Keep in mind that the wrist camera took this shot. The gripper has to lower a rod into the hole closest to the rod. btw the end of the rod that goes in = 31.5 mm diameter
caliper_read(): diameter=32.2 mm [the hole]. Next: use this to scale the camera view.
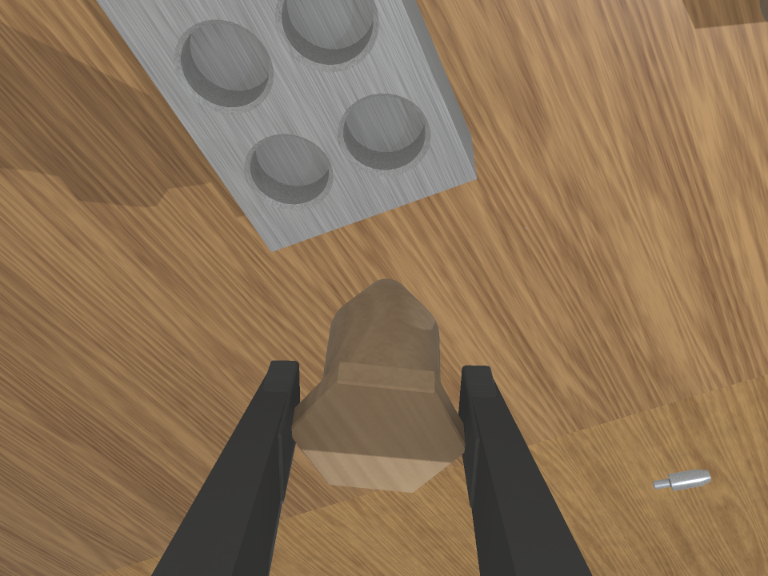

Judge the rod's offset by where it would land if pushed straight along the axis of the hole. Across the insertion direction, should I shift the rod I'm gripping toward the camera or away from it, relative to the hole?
I should shift it toward the camera.
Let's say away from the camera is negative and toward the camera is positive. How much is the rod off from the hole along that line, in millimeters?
-9.2 mm
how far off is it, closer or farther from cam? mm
farther, 9.2 mm
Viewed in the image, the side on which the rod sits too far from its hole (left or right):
Right
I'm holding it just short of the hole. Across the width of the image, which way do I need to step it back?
To the left.
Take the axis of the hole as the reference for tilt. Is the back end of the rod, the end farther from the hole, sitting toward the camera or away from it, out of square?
Toward the camera
